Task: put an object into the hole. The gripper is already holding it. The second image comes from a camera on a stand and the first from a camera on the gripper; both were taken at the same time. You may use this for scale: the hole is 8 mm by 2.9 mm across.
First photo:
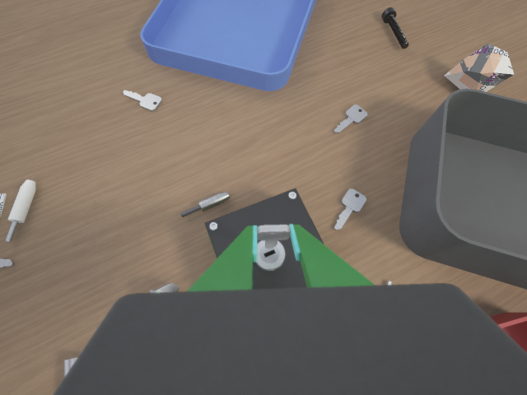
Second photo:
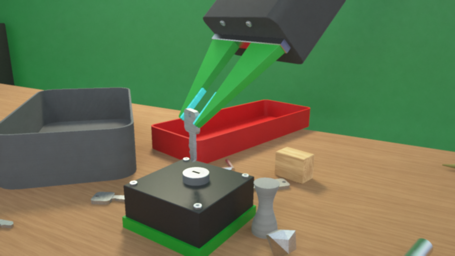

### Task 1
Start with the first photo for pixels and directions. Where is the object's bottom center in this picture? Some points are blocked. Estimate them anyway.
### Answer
(270, 246)

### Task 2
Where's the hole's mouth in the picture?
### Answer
(269, 253)

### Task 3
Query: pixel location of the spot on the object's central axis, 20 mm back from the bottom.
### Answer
(272, 239)

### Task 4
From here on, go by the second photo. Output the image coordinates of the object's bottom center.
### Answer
(192, 161)

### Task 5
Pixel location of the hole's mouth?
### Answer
(195, 172)

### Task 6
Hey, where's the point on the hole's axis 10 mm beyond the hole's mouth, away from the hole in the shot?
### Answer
(195, 160)

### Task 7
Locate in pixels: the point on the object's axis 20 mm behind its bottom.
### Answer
(192, 137)

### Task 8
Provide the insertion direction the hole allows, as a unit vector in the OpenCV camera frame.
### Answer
[-0.01, 0.96, 0.28]

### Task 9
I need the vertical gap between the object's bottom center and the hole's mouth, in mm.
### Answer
10

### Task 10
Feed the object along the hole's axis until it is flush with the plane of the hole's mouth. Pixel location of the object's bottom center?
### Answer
(193, 172)

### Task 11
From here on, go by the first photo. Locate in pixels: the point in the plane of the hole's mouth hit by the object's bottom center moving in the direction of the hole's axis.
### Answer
(270, 249)

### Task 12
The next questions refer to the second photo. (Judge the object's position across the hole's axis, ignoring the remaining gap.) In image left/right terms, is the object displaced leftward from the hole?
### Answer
Yes

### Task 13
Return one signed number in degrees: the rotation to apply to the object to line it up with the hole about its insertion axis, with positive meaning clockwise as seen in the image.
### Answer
-21

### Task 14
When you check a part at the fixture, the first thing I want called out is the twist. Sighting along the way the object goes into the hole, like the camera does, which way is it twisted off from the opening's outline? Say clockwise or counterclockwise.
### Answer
clockwise
